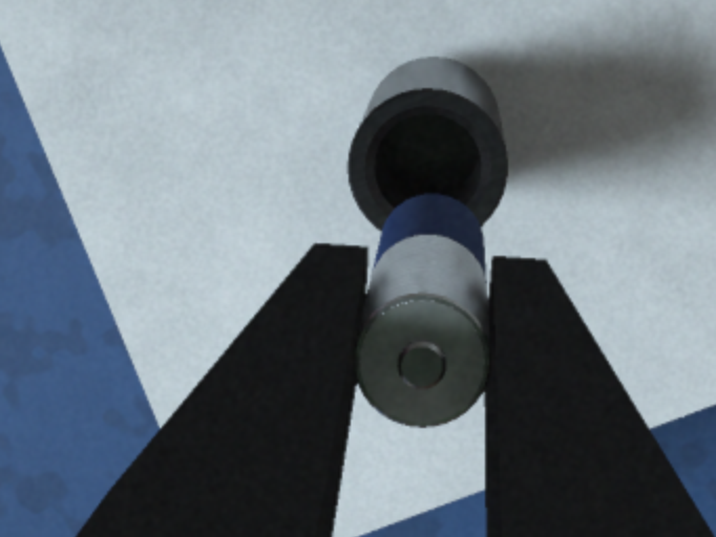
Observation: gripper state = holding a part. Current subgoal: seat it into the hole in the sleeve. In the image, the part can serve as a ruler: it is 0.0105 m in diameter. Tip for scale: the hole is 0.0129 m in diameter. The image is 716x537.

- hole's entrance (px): (427, 168)
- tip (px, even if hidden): (432, 244)
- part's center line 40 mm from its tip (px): (423, 348)
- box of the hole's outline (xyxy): [373, 115, 481, 221]
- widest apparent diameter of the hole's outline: 108 px
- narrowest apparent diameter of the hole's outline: 106 px
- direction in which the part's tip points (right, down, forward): [-0.01, -0.13, 0.99]

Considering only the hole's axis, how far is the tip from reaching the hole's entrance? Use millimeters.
Unclear when looking along the axis: about 27 to 48 mm. A side view would settle it.
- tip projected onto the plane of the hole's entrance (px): (436, 190)
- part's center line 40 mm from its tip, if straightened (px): (423, 345)

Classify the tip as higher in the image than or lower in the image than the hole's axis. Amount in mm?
lower, 2.7 mm

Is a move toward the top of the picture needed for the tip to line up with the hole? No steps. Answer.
yes

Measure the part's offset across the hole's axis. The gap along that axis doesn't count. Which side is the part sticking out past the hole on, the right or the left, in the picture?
right

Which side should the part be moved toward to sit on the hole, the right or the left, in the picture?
left
